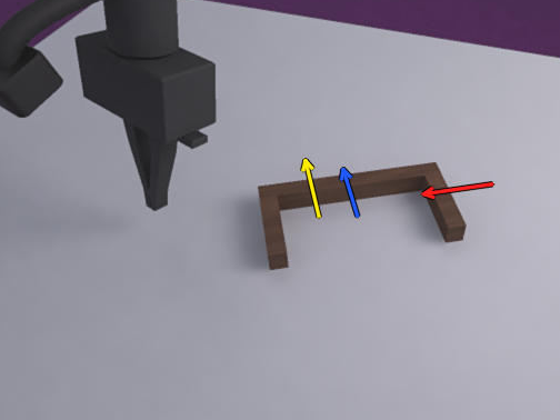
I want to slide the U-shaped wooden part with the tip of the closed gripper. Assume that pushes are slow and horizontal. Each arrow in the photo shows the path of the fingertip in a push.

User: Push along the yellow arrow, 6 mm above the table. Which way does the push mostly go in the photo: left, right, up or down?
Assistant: up

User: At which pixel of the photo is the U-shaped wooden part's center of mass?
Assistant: [354, 200]

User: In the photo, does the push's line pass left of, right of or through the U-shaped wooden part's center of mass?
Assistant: Left of it

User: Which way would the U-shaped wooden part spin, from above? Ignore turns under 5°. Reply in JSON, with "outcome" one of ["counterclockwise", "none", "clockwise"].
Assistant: {"outcome": "clockwise"}
